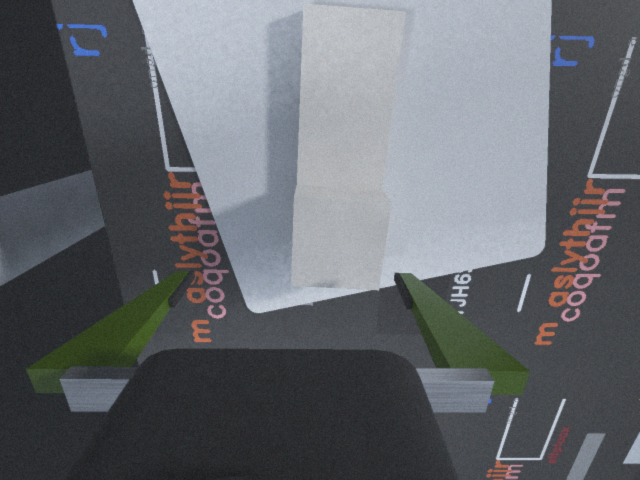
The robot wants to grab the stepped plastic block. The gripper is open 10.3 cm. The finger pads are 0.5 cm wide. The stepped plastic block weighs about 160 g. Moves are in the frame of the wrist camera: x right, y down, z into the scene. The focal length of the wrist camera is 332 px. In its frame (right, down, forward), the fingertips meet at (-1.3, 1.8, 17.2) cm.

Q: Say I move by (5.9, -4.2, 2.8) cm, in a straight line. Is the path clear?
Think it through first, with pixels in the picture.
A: Path of the gripper's tip: (294, 275) to (396, 201)
Height above the table: 6.0 cm to 1.9 cm
After 6.6 cm, a finger hits the stepped plastic block at (293, 221).
Answer: No

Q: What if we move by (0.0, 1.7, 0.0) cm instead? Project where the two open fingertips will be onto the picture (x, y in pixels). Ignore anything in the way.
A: (195, 307) and (393, 308)

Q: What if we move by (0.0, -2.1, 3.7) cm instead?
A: (217, 234) and (381, 236)

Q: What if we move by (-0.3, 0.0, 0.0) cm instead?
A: (189, 274) and (388, 276)
